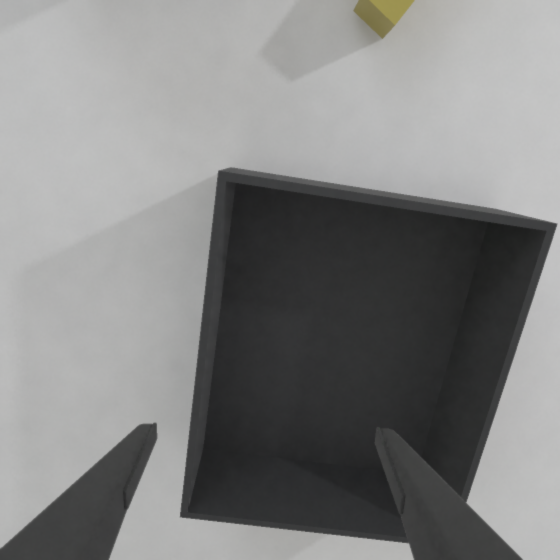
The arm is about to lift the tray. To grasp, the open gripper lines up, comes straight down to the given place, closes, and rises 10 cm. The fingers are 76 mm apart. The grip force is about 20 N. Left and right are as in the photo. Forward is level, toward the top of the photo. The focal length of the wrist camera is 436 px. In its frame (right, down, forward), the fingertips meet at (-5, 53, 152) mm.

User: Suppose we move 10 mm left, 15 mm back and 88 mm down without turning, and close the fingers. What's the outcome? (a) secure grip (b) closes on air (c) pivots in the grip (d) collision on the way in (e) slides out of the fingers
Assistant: a

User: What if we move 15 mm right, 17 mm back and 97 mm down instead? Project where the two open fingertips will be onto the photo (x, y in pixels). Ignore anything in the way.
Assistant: (230, 353) and (362, 356)

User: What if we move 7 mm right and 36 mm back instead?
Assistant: (182, 513) and (387, 517)

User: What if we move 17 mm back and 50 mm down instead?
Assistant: (188, 397) and (349, 401)

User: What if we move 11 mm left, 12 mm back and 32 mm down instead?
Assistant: (152, 407) and (330, 411)

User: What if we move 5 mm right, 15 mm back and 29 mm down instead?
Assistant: (190, 420) and (371, 424)

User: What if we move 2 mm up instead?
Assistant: (155, 433) and (376, 438)

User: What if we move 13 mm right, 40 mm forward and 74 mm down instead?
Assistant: (216, 266) and (372, 271)

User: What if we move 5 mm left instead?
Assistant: (143, 430) and (362, 434)
